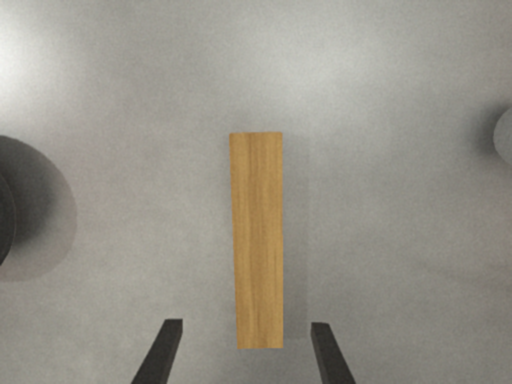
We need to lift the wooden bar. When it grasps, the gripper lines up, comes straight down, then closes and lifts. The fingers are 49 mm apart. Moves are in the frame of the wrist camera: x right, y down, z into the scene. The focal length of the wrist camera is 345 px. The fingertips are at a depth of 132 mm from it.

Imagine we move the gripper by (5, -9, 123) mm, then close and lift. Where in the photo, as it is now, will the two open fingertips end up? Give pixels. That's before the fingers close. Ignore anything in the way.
(225, 248) and (291, 250)

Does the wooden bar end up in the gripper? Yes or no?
No
